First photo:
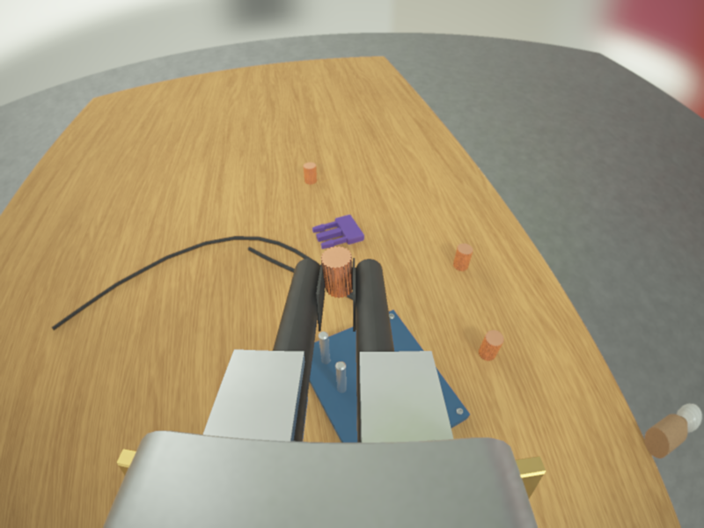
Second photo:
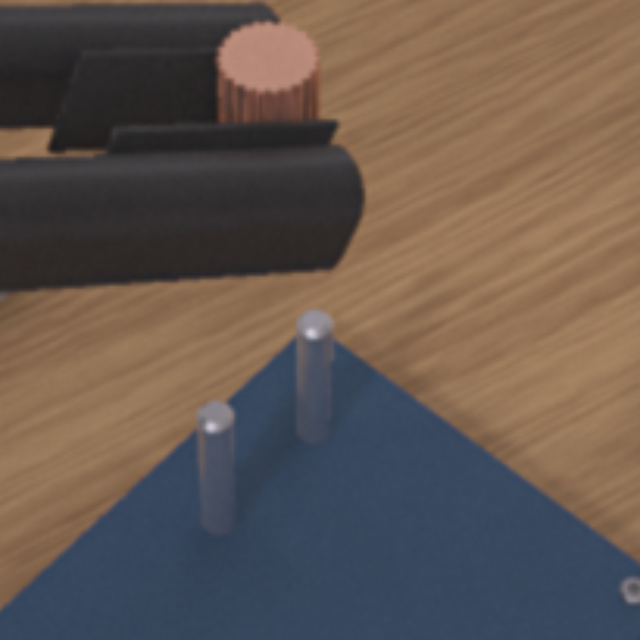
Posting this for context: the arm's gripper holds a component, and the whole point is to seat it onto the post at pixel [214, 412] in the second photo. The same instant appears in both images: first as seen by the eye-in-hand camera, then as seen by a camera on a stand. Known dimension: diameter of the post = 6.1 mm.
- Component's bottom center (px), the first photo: (339, 287)
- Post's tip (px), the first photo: (340, 364)
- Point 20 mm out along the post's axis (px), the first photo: (339, 347)
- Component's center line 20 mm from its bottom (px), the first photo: (336, 258)
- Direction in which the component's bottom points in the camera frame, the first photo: [0.05, 0.70, 0.71]
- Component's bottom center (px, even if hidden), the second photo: (271, 160)
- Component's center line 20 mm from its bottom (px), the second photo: (268, 63)
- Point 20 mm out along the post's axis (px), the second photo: (212, 340)
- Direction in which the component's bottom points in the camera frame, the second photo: [0.06, 0.76, 0.65]
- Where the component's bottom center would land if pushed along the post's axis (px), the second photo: (272, 398)
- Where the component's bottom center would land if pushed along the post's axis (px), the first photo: (342, 351)

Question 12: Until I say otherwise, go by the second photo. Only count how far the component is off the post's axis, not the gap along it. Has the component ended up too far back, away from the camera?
Yes

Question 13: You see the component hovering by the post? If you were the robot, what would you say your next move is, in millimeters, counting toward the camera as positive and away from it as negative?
+3 mm

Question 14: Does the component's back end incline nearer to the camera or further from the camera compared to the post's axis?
Further

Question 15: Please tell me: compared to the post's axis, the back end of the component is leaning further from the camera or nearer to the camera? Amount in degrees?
Further, 3 deg

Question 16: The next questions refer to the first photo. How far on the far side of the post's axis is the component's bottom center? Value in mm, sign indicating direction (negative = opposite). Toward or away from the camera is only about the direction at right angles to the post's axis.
10

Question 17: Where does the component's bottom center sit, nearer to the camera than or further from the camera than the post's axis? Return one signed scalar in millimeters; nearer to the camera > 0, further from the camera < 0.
-10
